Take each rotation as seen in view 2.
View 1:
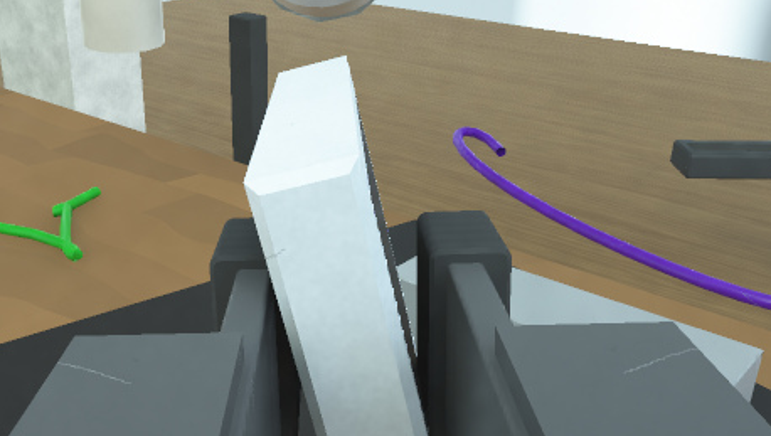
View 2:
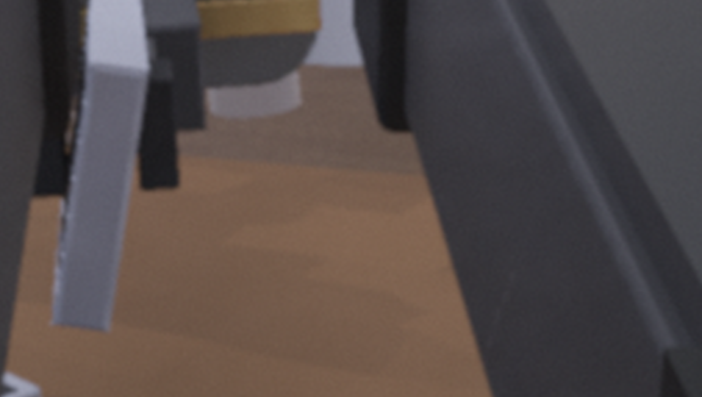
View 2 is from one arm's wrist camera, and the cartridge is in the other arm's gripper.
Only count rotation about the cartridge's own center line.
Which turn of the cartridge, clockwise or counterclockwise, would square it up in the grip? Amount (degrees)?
12° counterclockwise

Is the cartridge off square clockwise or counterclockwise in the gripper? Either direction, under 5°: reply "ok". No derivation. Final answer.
Clockwise

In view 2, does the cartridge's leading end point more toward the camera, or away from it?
Toward
